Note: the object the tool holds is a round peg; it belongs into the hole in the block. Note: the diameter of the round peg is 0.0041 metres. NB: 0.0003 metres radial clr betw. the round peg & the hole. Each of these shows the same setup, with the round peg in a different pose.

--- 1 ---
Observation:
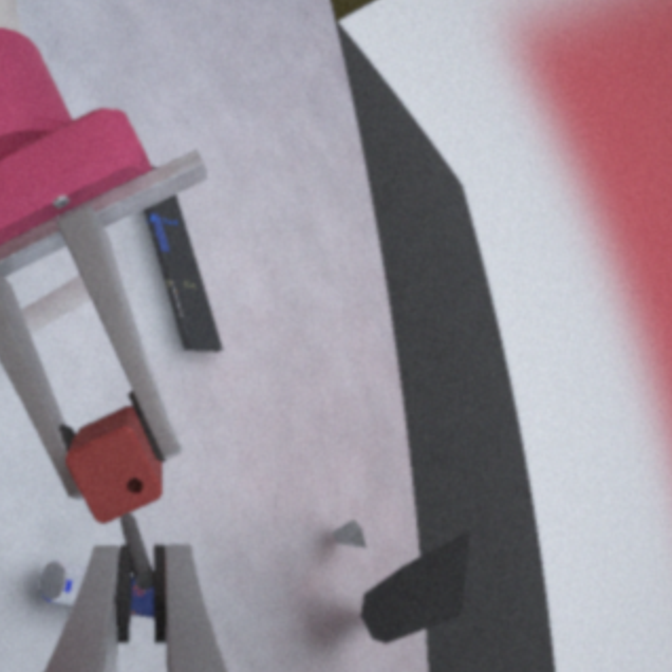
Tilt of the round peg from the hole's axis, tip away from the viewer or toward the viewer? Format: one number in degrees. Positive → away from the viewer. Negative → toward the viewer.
+4

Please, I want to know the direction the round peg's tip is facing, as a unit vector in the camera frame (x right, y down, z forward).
[-0.11, -0.17, 0.98]

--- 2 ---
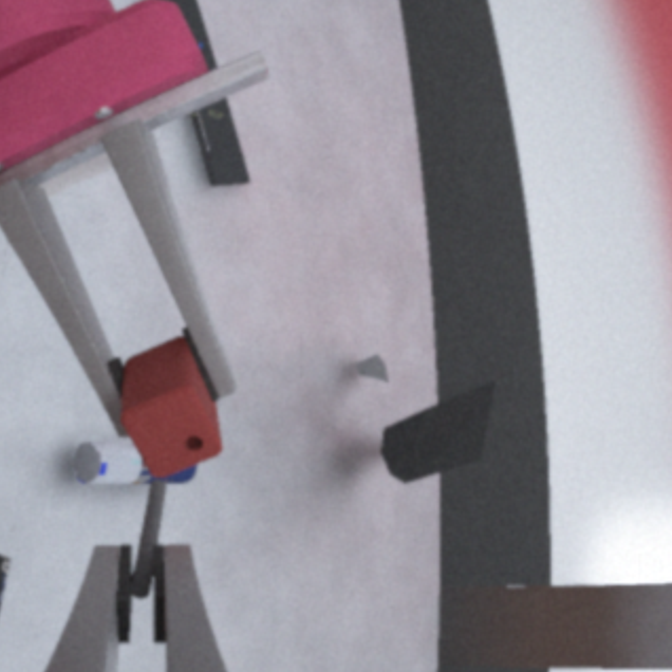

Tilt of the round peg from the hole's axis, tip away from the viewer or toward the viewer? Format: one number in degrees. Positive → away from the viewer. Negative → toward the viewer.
+7

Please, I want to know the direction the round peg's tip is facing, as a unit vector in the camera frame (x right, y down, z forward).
[0.08, -0.41, 0.91]

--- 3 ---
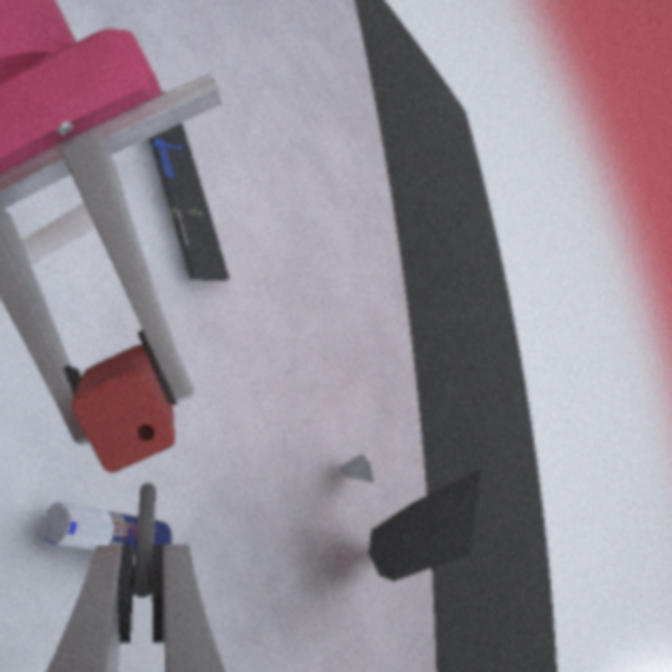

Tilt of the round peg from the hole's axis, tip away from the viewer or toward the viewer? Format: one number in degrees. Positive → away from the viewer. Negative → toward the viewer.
-4

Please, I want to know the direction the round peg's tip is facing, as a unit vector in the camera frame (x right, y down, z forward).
[0.02, -0.39, 0.92]

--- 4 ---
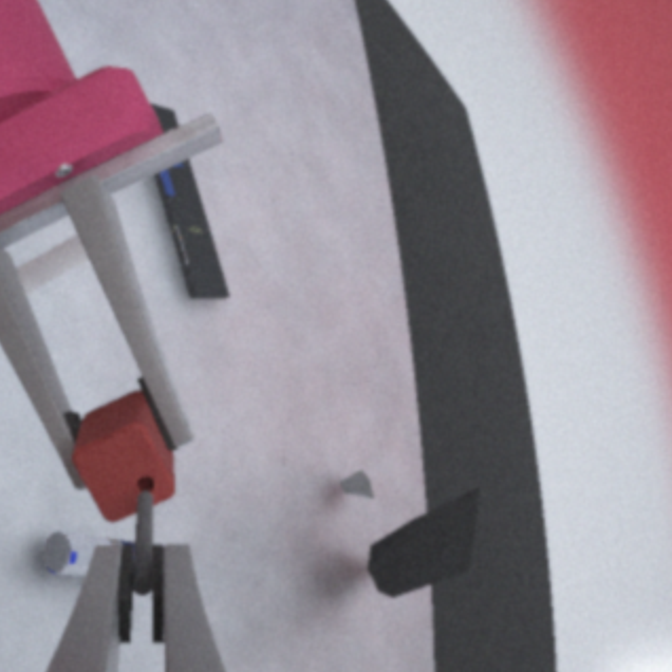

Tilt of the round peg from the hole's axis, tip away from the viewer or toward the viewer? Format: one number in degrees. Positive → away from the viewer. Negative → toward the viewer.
0

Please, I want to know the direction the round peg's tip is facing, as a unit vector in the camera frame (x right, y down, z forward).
[0.00, -0.32, 0.95]

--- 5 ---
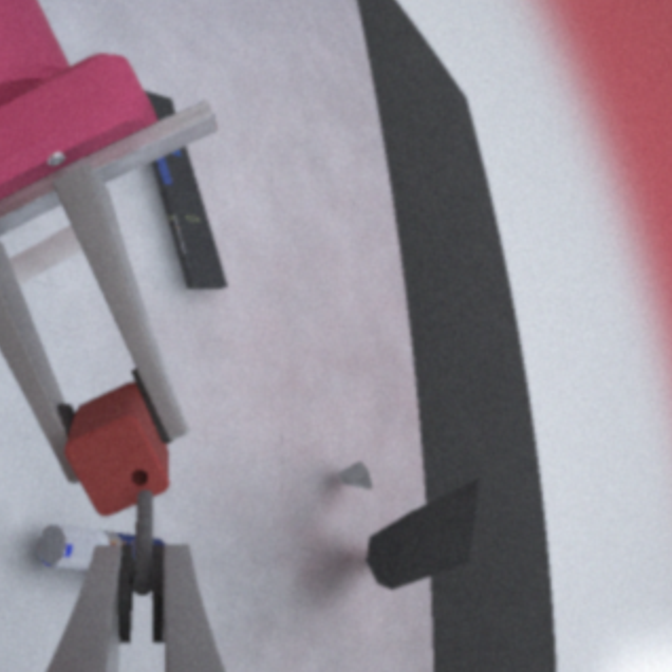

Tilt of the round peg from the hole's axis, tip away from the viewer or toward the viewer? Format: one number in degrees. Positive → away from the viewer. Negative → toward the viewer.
0

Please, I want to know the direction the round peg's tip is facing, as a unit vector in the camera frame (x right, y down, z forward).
[0.00, -0.34, 0.94]

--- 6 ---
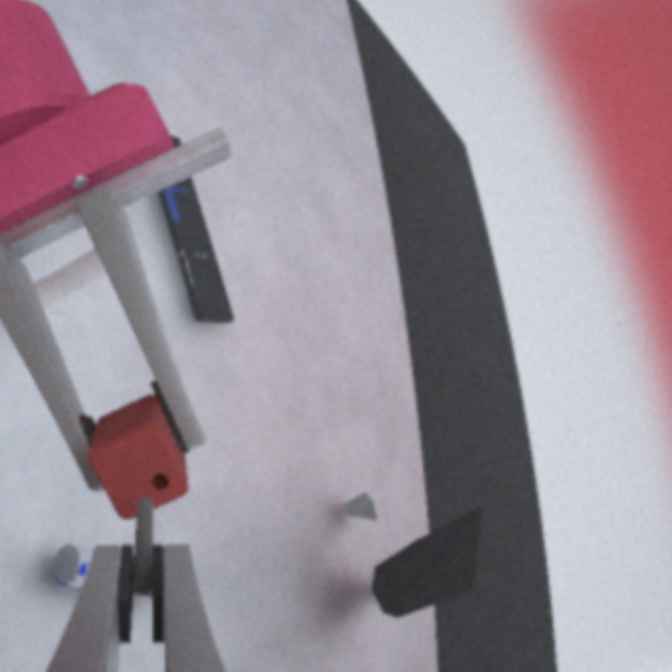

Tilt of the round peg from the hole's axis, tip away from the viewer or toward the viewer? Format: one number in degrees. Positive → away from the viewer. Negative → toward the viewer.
0

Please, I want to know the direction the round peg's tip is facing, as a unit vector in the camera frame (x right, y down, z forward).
[0.00, -0.28, 0.96]

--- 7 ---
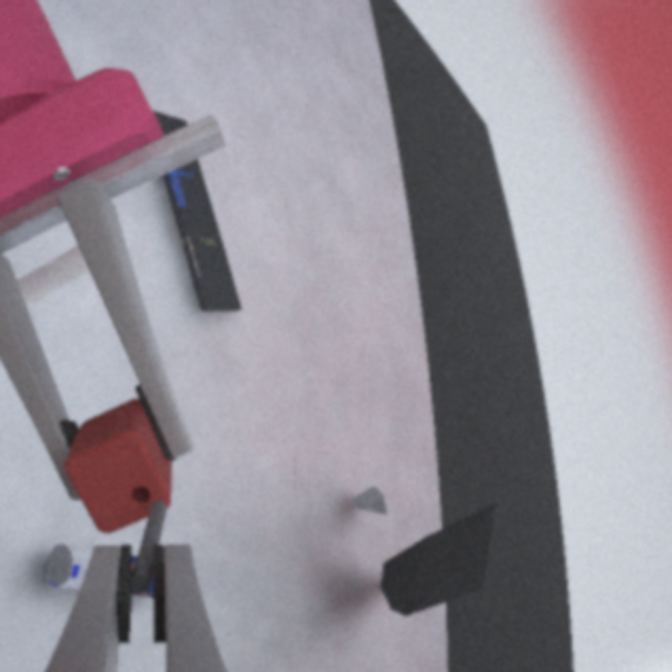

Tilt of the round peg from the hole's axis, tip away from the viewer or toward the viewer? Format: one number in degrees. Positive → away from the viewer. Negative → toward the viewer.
+2

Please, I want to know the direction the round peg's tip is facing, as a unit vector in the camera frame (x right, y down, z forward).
[0.09, -0.26, 0.96]

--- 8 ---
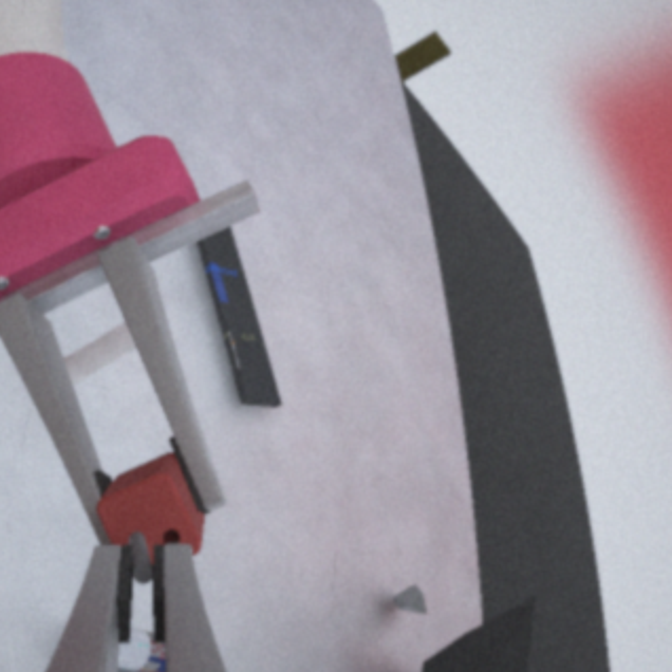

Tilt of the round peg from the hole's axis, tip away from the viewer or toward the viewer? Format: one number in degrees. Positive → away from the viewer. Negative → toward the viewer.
+9

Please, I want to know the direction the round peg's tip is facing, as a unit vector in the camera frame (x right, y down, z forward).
[-0.06, -0.03, 1.00]
